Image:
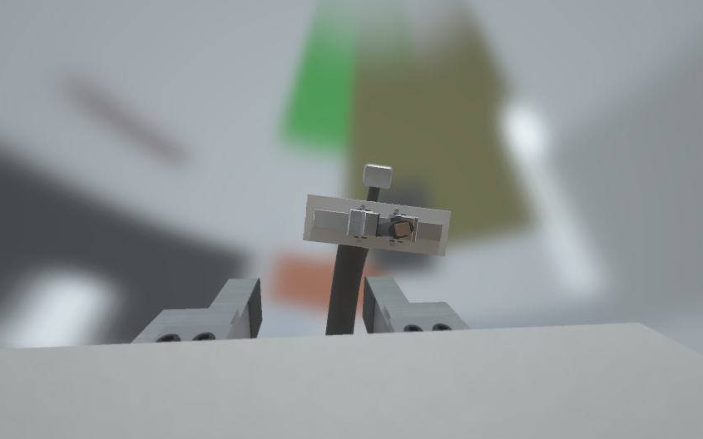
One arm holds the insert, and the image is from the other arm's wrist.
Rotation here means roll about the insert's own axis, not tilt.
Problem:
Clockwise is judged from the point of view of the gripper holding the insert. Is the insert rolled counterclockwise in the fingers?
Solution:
no
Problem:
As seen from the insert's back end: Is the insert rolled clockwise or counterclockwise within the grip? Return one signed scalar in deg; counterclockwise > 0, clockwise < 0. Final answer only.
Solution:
-17
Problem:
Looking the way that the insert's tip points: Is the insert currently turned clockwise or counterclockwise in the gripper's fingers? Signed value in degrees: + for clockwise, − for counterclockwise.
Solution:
17
